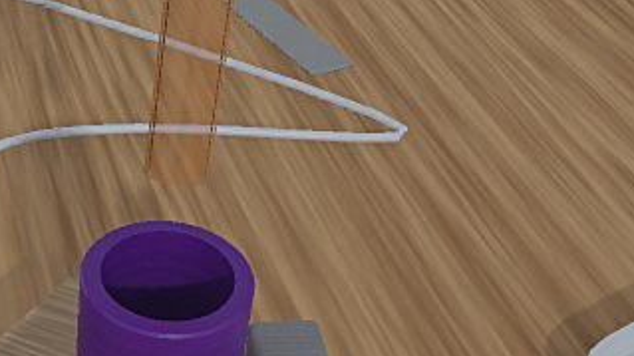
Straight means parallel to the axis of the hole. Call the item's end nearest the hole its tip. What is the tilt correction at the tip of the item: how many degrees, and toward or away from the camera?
15° away from the camera
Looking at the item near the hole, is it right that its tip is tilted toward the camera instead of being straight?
Yes
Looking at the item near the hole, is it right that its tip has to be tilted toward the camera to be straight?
No
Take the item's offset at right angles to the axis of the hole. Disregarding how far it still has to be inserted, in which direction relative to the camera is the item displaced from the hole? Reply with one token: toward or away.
away
